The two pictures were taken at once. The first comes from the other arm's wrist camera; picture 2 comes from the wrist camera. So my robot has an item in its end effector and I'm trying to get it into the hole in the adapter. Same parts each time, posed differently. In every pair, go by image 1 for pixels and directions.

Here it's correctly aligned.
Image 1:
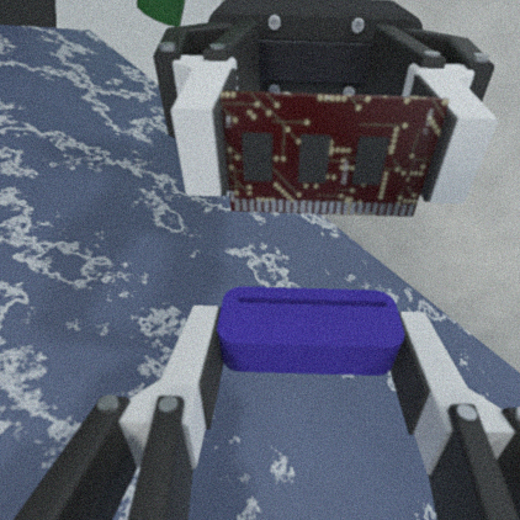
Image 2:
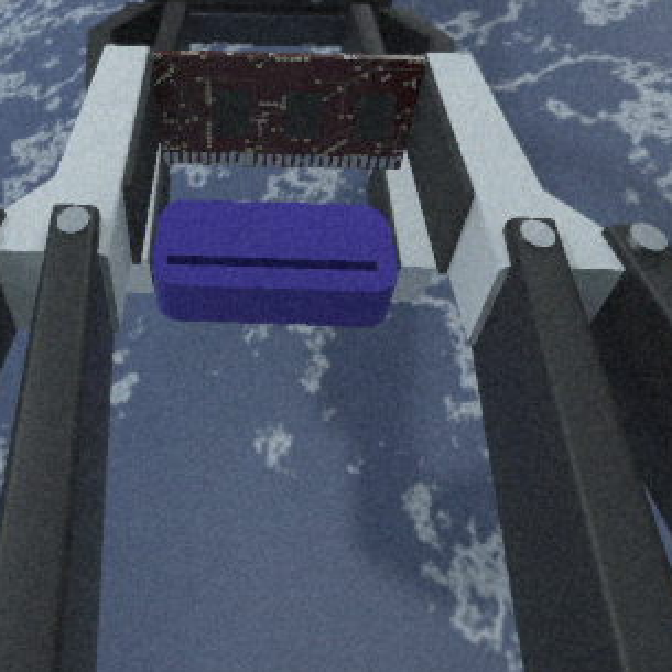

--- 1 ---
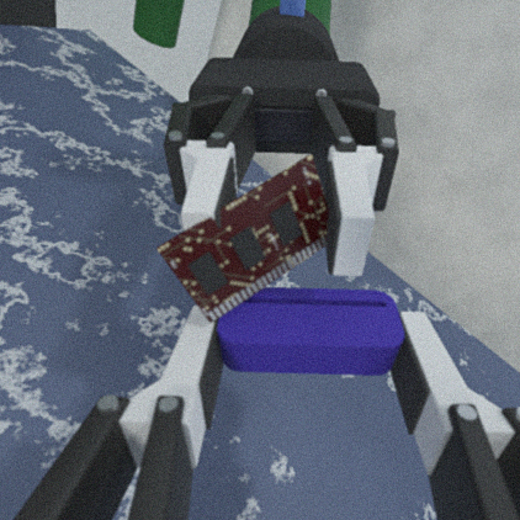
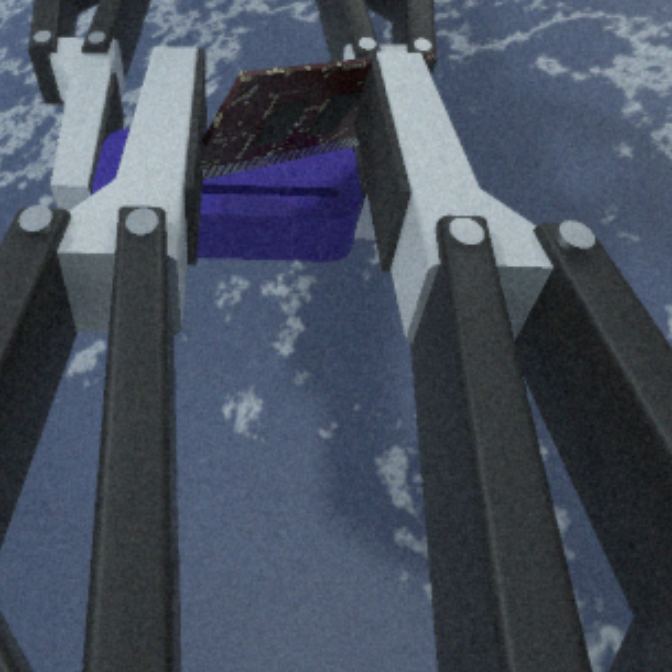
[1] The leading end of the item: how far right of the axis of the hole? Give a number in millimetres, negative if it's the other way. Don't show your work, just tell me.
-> -13
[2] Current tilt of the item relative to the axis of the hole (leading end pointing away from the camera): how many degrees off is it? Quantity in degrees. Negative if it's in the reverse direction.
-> -1

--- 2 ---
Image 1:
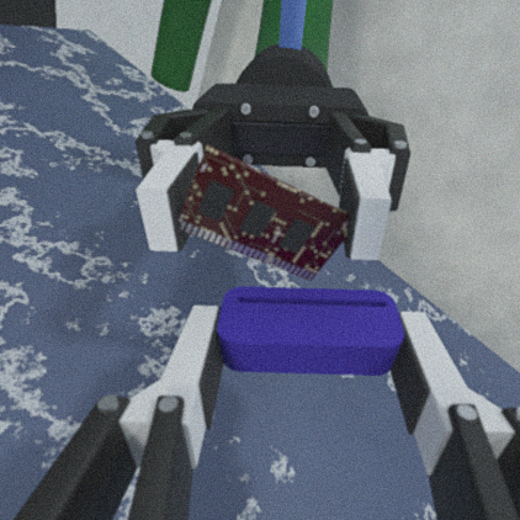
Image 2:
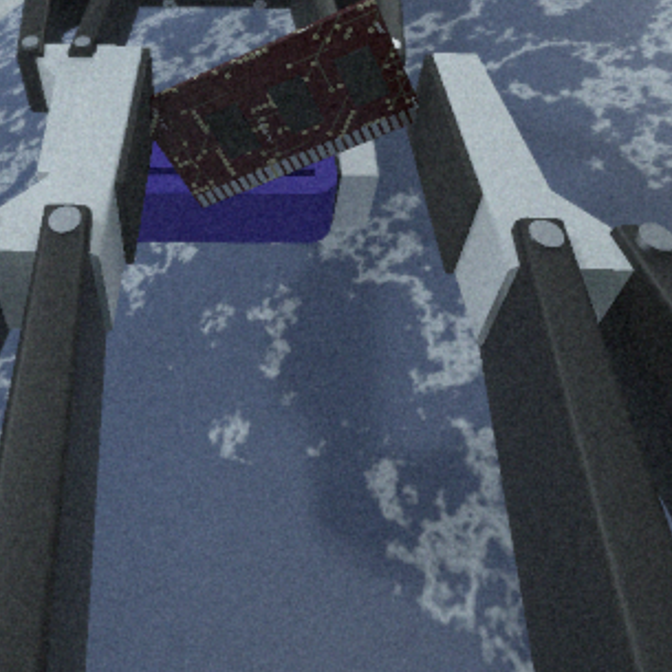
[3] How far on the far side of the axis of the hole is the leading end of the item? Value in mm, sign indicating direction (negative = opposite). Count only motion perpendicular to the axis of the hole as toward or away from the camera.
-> 11
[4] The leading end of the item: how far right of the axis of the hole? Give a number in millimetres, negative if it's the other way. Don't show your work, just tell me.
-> -23
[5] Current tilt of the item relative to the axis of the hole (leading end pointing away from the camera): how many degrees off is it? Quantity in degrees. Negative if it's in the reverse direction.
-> 1

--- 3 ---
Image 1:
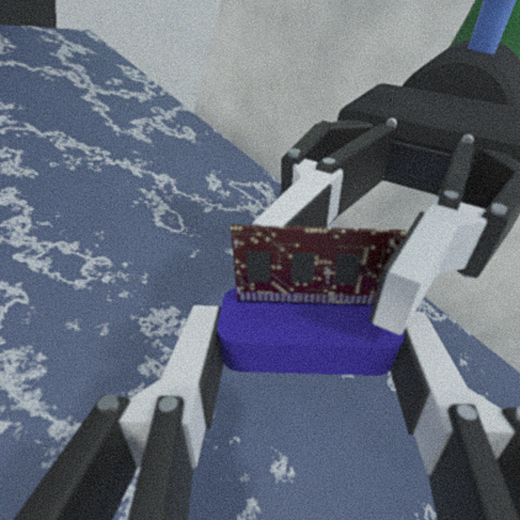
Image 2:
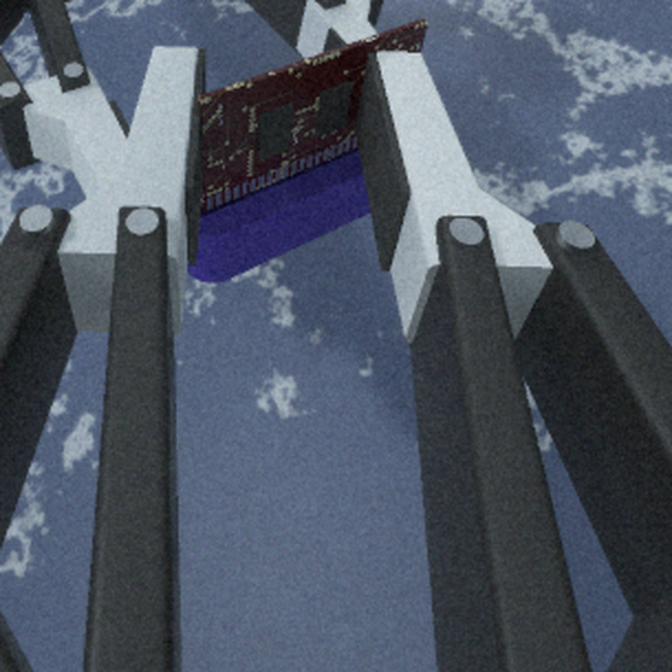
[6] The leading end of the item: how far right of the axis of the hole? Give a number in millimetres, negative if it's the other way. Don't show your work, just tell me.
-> -1
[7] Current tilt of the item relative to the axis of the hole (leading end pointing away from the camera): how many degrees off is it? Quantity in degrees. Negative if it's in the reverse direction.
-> 0

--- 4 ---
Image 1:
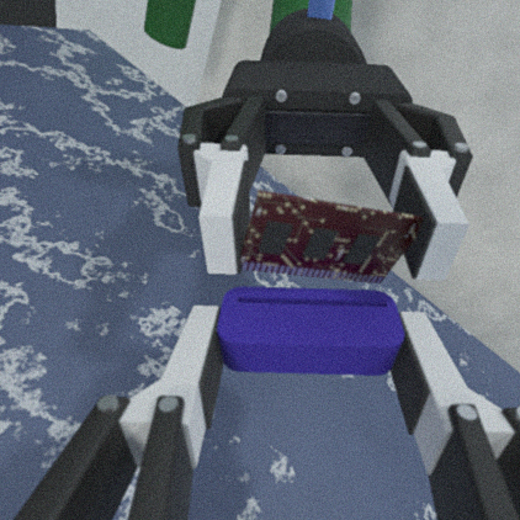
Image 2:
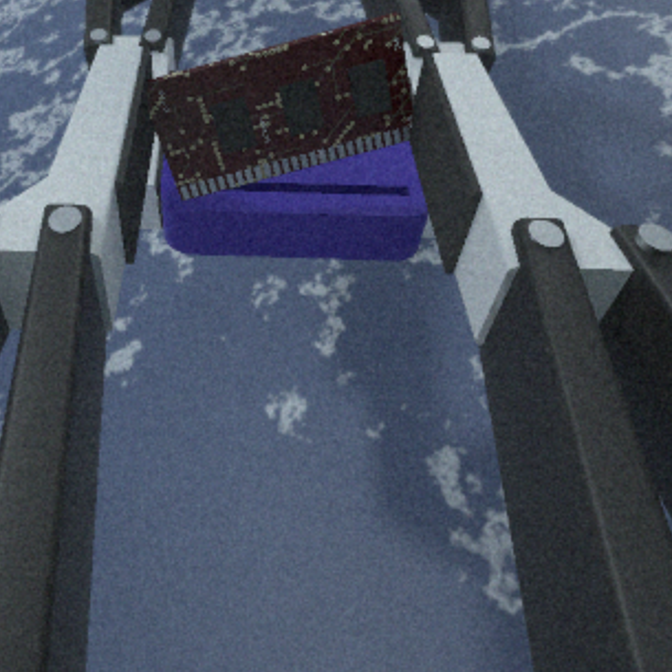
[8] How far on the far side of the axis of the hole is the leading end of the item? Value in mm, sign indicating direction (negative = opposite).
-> 3
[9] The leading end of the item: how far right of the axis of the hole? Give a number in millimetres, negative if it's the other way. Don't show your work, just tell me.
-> -1
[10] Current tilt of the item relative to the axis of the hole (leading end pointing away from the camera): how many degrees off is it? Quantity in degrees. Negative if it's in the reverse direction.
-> 6

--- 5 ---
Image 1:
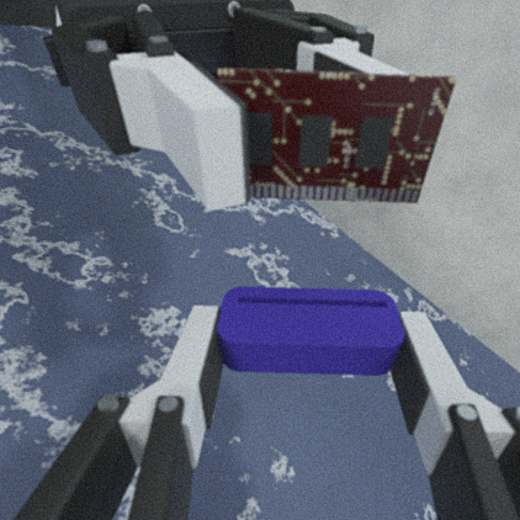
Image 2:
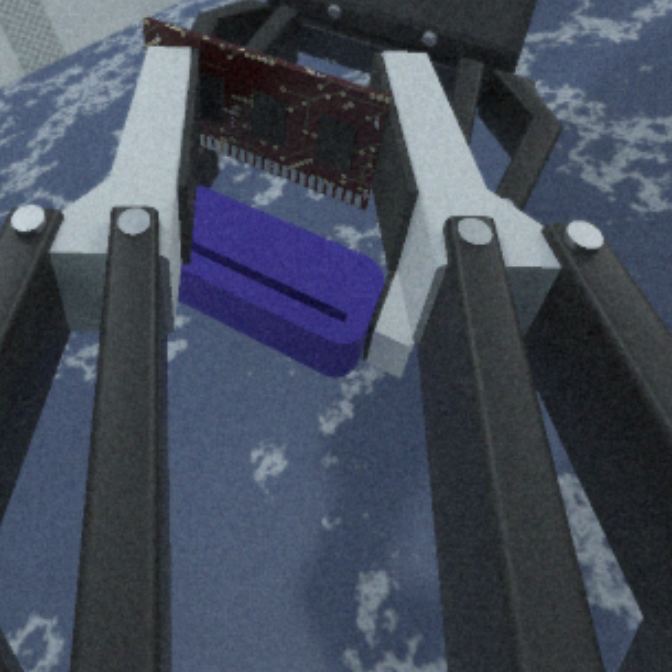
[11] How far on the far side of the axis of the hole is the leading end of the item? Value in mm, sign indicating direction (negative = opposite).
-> 0
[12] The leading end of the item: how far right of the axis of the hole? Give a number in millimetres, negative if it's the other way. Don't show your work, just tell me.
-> 0
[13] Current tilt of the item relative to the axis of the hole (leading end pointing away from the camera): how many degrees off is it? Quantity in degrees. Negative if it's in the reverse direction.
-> 0
